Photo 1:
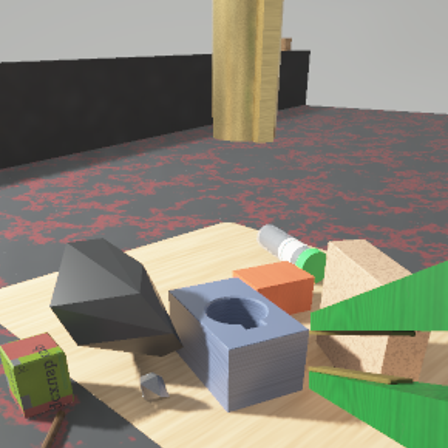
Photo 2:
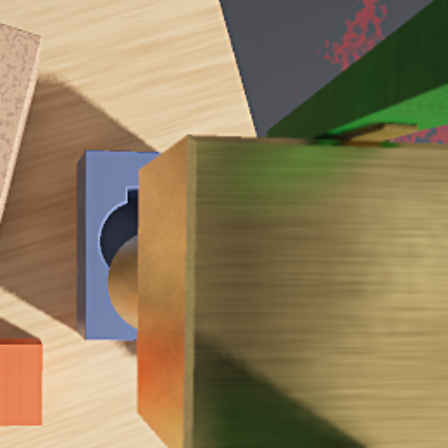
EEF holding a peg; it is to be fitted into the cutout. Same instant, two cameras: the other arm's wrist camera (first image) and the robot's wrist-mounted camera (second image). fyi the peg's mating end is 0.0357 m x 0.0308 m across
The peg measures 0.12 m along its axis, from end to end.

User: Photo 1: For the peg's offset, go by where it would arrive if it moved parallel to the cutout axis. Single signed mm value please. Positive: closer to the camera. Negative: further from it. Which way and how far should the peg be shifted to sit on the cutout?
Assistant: 18.0

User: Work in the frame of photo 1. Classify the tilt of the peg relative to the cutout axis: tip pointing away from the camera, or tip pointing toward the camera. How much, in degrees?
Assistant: 0°
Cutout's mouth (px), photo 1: (236, 309)
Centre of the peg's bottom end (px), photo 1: (244, 136)
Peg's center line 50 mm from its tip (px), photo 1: (247, 12)
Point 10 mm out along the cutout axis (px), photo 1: (236, 292)
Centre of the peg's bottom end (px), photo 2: (158, 282)
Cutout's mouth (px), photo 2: (140, 241)
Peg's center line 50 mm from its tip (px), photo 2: (203, 287)
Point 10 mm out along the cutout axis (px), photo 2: (144, 240)
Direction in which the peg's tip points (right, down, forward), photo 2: [-0.15, -0.08, 0.98]
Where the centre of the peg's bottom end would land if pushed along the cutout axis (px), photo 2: (116, 277)
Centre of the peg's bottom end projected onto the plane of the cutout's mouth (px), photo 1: (239, 295)

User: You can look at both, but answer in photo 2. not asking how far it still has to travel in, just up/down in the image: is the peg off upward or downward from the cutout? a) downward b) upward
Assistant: a

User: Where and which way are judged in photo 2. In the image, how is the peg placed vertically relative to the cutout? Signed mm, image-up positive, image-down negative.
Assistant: -14.9 mm
